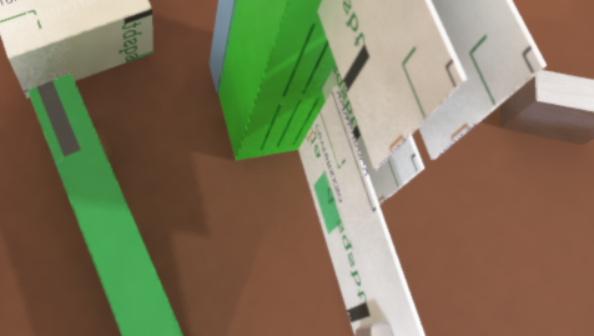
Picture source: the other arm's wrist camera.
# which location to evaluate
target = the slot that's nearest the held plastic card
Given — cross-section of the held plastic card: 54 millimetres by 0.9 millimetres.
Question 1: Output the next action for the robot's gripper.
It's lined up and straight, so guide it straight in.
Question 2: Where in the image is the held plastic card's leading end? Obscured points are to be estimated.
(315, 121)
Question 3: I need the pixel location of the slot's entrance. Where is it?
(297, 64)
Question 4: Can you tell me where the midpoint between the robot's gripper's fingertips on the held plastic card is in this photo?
(381, 321)
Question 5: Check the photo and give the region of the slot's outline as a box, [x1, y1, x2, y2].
[282, 25, 315, 96]
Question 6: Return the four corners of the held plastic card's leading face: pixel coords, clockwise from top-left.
(332, 88), (335, 87), (301, 147), (299, 147)
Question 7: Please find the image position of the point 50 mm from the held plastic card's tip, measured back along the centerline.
(363, 270)
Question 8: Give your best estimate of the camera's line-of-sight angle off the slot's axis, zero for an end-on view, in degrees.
65 degrees
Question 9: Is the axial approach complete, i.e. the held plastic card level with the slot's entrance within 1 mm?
No
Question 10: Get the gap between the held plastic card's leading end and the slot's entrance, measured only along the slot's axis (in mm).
22.3 mm
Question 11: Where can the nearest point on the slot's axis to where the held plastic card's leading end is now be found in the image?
(315, 121)
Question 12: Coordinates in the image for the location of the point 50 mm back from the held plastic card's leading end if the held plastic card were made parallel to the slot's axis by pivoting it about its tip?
(363, 270)
